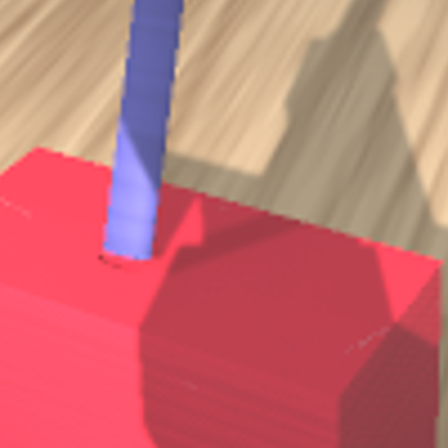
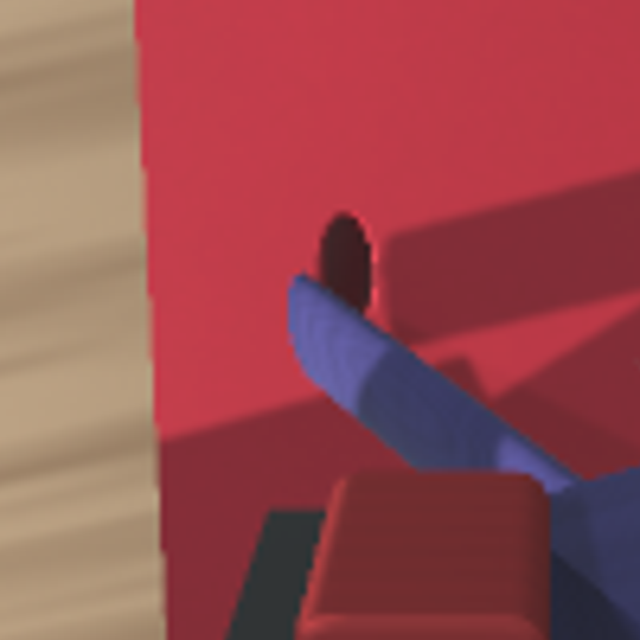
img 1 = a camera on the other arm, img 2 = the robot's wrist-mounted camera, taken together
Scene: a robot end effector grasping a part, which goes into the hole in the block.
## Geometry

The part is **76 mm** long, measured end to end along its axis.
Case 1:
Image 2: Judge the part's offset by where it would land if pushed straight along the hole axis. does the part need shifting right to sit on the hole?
yes
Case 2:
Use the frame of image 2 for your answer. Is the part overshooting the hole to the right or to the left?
left
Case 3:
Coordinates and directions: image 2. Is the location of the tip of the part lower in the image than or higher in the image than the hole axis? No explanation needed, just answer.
lower
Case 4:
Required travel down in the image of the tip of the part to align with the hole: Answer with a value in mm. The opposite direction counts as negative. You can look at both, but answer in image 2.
-2.7
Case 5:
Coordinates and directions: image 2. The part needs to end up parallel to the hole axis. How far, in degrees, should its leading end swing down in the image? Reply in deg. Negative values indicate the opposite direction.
0
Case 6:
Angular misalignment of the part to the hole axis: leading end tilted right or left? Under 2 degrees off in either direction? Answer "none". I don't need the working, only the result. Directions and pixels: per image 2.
left
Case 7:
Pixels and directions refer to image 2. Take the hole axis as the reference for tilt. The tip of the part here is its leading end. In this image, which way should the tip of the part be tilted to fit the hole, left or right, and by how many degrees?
Right, 18 degrees
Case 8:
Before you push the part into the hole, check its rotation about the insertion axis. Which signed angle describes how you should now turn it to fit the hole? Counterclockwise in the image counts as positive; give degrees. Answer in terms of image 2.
-11°
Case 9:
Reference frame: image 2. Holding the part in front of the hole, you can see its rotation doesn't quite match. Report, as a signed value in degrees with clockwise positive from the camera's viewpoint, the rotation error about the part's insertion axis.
-11 degrees
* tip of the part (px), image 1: x=127, y=254
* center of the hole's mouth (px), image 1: x=121, y=260
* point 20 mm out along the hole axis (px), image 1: x=112, y=142
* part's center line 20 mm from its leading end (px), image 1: x=143, y=120
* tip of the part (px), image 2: x=311, y=328
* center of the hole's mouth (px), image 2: x=347, y=274
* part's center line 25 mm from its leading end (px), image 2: x=434, y=427
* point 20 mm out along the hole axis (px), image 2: x=335, y=348
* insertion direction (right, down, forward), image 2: [-0.04, -0.33, 0.94]
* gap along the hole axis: 3.3 mm
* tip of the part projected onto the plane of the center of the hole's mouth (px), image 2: x=313, y=316
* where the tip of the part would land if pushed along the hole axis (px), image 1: x=128, y=273
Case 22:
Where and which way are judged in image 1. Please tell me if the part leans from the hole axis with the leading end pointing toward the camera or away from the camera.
toward
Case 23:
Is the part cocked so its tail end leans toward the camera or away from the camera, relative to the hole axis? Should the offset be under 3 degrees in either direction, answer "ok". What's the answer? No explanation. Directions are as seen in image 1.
away
